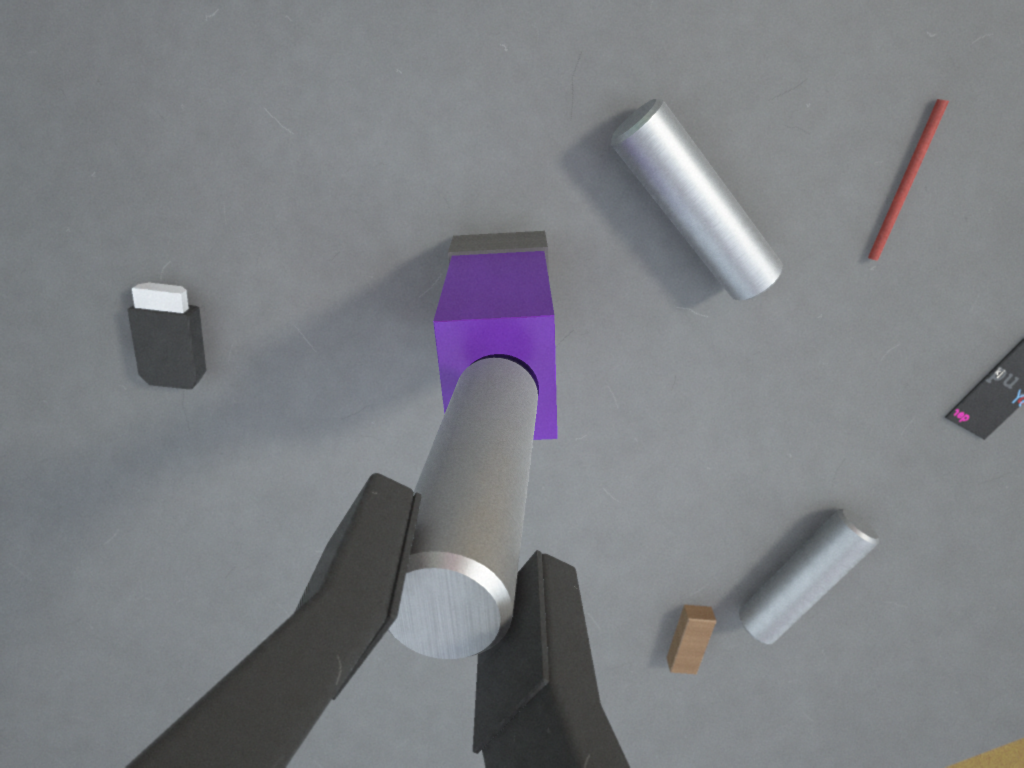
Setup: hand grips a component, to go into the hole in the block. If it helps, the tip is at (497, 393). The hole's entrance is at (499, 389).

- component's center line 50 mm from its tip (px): (474, 482)
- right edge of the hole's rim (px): (538, 391)
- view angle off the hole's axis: 29 deg
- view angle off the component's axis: 26 deg
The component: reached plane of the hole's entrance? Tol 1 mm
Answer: no
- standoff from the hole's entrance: 15.6 mm
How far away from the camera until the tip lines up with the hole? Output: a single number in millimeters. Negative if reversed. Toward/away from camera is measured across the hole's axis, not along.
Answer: +7.3
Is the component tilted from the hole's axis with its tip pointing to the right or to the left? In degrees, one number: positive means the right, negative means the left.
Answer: +5
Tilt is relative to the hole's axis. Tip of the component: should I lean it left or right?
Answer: Left.
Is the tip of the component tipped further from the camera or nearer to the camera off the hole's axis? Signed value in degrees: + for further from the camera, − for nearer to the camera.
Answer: +3
